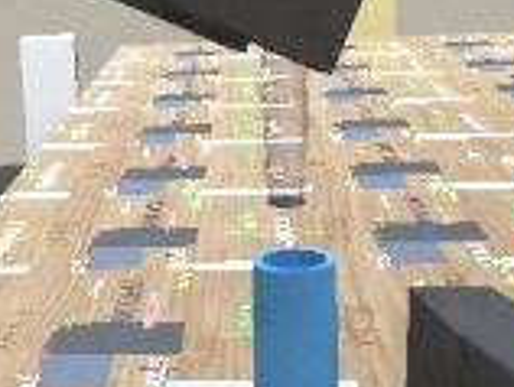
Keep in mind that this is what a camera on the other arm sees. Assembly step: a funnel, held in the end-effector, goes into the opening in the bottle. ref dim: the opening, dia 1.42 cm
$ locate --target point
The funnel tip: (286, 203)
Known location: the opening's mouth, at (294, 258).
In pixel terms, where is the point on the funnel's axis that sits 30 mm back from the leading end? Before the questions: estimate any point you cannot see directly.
(284, 67)
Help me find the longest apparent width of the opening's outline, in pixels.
65 px
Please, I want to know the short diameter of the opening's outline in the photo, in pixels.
19 px
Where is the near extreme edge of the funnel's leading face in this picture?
(286, 207)
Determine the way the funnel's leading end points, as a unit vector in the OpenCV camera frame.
[0.04, 0.97, 0.23]
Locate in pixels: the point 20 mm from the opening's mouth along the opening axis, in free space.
(292, 169)
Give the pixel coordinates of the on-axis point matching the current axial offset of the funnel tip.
(293, 208)
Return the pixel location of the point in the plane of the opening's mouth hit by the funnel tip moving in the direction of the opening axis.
(287, 252)
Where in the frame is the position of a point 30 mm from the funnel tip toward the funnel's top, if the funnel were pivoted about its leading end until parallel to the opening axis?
(284, 67)
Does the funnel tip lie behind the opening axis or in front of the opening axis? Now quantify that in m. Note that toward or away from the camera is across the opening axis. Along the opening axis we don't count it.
Hard to tell from this view: somewhere between 0.0040 m in front and 0.0070 m behind. I'd look again from closer, or from another side.
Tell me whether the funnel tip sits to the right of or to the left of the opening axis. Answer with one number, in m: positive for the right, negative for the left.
-0.0015
